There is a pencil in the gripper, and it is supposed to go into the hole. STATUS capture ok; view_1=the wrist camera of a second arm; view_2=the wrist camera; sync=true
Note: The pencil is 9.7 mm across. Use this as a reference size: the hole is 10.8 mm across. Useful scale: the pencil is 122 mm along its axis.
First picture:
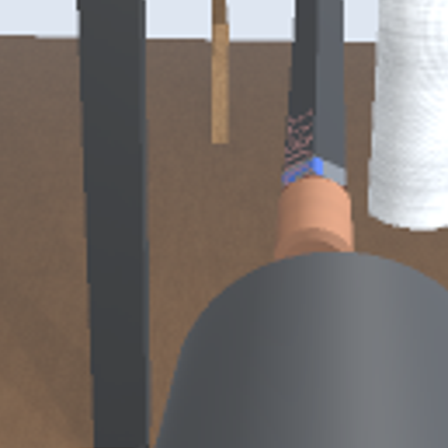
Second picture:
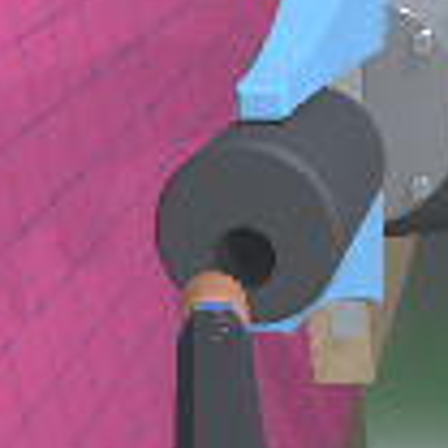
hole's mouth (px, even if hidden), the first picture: (298, 394)
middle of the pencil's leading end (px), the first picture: (313, 263)
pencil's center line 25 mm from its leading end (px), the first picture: (316, 146)
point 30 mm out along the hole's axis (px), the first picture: (303, 260)
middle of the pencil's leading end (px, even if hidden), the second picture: (212, 302)
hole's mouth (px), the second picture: (244, 258)
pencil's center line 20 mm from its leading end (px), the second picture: (214, 351)
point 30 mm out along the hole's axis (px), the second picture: (194, 321)
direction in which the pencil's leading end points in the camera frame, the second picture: [0.03, -0.34, 0.94]
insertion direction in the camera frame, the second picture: [0.30, -0.36, 0.88]
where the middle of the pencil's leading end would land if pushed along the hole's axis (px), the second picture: (253, 251)
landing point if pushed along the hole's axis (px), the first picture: (311, 379)
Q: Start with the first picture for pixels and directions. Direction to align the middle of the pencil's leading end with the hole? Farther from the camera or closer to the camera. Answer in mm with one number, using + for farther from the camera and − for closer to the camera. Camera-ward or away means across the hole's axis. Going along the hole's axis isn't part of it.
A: +1.7
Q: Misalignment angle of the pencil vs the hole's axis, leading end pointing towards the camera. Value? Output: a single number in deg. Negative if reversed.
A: -16
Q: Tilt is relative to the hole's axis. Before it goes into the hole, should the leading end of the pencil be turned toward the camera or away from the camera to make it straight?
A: toward
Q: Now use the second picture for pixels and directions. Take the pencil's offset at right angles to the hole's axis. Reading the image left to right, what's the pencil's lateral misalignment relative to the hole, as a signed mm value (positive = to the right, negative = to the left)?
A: +1.5 mm
